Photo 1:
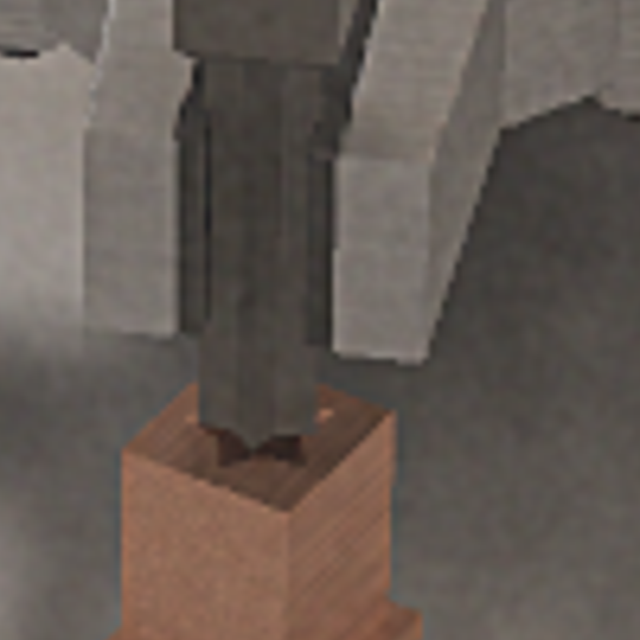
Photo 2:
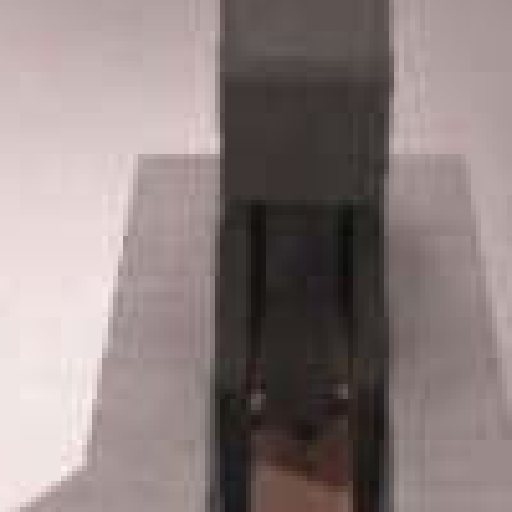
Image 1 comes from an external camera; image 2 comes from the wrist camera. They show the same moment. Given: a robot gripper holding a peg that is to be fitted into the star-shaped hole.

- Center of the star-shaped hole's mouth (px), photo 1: [258, 430]
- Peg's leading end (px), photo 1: [260, 424]
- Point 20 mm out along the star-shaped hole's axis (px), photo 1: [261, 219]
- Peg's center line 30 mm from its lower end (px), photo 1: [266, 79]
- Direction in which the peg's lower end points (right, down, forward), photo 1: [-0.05, 0.82, 0.57]
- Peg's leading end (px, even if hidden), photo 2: [298, 400]
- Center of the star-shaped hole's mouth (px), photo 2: [299, 403]
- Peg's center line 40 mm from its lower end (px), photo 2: [304, 96]
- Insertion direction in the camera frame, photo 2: [0.00, 0.83, 0.56]
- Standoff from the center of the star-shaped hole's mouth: 0.5 mm
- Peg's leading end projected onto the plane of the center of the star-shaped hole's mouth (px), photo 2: [298, 404]
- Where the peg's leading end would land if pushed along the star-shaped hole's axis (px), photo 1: [259, 429]

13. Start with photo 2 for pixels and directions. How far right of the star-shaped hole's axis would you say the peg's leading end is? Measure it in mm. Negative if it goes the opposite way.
-0.1

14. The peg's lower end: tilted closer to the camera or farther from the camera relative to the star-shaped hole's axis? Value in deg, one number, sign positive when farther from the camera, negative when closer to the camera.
6

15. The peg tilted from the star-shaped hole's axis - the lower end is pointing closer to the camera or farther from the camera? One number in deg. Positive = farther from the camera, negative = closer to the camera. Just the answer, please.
6

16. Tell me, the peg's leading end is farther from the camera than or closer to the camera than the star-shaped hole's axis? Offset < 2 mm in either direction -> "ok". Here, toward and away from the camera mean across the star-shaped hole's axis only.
ok

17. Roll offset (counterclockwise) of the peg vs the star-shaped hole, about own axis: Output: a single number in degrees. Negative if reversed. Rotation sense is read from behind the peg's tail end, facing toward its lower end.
23

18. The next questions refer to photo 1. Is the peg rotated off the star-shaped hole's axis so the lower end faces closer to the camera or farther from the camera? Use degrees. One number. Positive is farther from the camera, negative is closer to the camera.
-6

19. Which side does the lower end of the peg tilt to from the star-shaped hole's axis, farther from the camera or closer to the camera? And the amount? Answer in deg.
Closer, 6°
